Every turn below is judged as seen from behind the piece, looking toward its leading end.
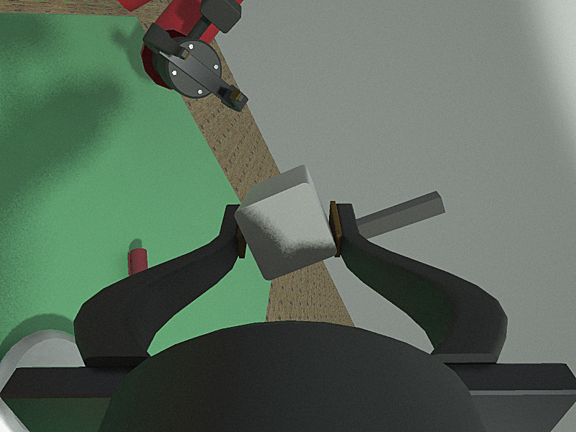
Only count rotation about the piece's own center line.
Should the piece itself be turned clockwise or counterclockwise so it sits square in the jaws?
clockwise

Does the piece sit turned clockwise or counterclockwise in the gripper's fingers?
counterclockwise
